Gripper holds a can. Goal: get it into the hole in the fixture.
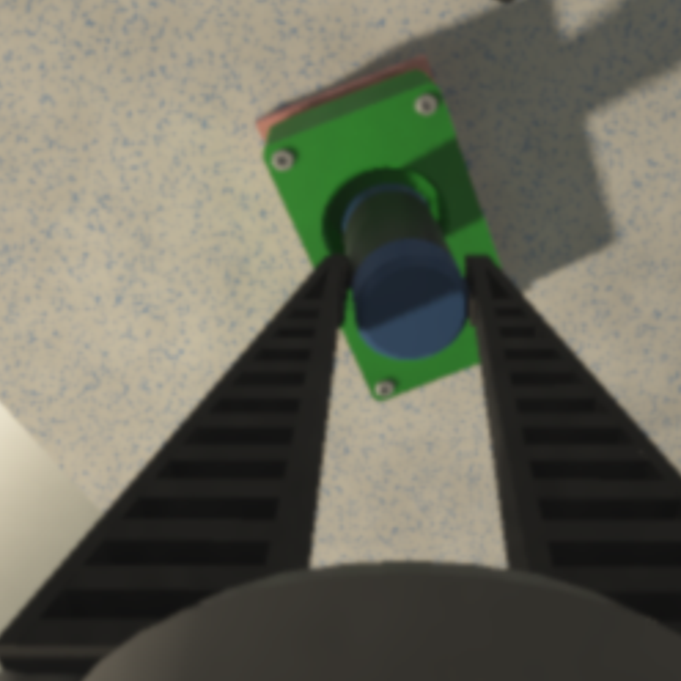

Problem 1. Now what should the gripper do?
It's lined up and straight, so push it straight in.
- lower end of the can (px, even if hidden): (388, 224)
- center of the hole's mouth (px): (386, 225)
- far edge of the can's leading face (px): (397, 257)
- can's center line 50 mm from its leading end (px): (411, 303)
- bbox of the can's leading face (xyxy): [349, 187, 426, 259]
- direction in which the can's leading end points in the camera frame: [-0.12, -0.32, 0.94]
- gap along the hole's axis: 1.4 mm
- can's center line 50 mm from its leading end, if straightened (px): (411, 304)
